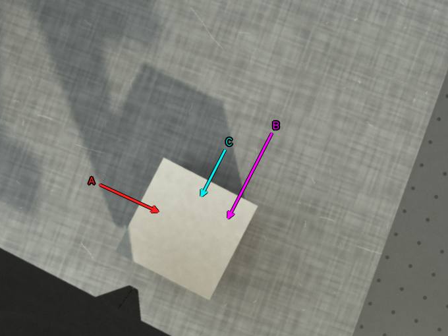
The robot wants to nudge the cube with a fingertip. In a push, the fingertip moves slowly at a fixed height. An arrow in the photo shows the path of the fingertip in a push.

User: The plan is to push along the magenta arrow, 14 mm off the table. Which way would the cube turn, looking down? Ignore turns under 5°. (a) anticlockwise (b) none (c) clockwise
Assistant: c
